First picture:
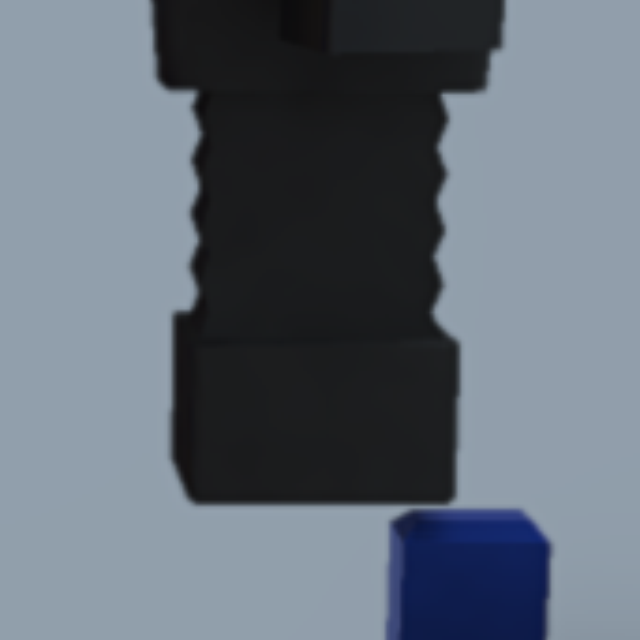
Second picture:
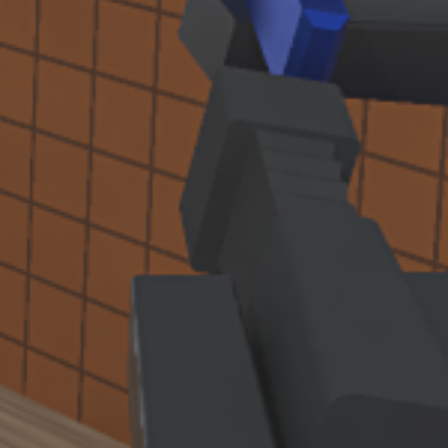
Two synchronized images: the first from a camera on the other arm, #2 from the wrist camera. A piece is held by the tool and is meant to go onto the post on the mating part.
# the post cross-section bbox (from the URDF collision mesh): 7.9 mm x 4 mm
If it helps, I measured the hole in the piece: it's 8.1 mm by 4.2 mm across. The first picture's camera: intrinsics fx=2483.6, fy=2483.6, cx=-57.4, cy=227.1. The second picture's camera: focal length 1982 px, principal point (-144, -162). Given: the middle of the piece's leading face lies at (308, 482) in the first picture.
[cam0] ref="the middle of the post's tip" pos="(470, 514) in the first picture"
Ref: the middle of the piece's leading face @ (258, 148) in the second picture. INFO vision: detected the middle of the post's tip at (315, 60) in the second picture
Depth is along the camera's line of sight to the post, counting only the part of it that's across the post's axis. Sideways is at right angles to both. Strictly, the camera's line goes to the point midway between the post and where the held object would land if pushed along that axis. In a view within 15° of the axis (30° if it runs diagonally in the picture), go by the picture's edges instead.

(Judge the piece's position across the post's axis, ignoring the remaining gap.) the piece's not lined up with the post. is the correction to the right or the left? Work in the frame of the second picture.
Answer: to the right
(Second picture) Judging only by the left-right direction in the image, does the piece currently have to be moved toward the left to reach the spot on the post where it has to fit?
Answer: No
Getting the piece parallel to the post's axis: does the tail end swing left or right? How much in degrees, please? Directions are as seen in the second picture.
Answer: right, 1°
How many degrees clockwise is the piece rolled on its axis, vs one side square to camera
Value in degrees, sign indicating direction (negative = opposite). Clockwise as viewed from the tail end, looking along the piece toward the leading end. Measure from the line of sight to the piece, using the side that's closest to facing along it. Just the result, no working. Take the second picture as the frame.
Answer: +27
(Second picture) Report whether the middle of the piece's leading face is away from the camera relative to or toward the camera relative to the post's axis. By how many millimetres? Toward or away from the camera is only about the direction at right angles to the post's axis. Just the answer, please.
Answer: away, 6 mm
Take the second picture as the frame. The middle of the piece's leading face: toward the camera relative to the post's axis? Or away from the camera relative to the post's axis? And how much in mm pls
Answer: away, 6 mm
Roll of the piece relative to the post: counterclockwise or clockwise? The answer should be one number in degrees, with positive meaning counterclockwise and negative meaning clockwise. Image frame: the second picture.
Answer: +1
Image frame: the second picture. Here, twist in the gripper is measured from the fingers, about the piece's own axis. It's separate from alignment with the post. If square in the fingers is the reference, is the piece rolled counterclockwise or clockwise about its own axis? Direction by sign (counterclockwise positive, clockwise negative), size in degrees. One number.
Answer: -11
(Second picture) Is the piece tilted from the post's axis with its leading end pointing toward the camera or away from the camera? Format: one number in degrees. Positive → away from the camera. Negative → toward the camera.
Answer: +1
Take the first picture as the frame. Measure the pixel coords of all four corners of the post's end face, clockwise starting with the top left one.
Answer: (411, 508), (521, 509), (529, 519), (418, 519)
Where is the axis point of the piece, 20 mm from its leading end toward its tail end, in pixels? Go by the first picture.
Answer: (317, 117)
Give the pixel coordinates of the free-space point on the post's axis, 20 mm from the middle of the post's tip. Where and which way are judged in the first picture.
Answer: (485, 144)
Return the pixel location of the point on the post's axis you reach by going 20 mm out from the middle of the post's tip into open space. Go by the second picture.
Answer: (371, 199)
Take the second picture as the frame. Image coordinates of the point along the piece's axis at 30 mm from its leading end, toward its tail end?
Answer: (322, 383)
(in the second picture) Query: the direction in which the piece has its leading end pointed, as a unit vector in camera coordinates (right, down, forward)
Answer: [0.04, -0.39, 0.92]
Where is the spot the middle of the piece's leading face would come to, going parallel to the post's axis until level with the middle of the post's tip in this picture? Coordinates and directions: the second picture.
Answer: (256, 141)
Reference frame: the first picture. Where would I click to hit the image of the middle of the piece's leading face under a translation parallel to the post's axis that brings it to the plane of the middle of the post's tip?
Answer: (307, 499)
